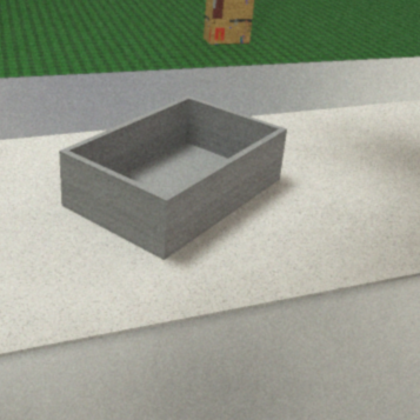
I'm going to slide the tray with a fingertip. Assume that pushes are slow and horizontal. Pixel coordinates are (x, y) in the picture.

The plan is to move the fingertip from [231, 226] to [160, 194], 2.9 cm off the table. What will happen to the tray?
It slides, and turns clockwise by about 15° (seen from above).

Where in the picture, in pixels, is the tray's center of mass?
[177, 173]
